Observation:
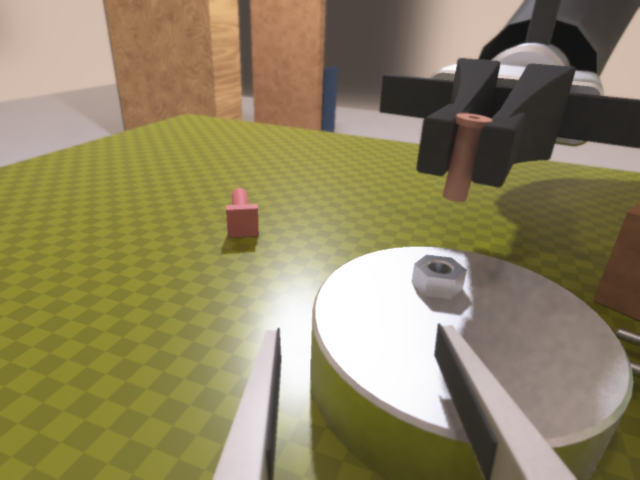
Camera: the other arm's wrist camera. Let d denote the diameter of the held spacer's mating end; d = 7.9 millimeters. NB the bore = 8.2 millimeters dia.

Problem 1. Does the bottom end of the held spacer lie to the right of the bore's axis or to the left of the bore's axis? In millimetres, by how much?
0 mm

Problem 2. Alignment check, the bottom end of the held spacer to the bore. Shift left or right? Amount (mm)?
0 mm

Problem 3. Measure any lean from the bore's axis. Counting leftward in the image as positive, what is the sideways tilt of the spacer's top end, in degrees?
-3°

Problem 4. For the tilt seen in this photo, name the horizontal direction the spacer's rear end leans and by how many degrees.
Right, 3°

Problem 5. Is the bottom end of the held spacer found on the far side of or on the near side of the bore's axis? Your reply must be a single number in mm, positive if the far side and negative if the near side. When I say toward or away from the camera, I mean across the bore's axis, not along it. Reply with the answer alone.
+4

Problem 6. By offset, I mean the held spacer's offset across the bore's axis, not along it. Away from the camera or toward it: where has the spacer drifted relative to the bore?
Away from it
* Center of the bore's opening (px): [440, 266]
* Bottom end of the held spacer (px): [454, 197]
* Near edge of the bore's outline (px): [439, 272]
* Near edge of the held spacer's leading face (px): [453, 201]
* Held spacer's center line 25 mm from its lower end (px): [473, 121]
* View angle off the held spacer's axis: 70°
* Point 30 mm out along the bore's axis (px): [455, 185]
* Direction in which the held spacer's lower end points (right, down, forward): [-0.09, 0.88, 0.47]
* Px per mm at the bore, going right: 3.0
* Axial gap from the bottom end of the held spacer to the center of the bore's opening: 24 mm
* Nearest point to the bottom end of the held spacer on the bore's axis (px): [452, 201]
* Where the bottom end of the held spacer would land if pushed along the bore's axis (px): [442, 261]
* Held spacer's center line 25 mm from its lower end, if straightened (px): [469, 121]
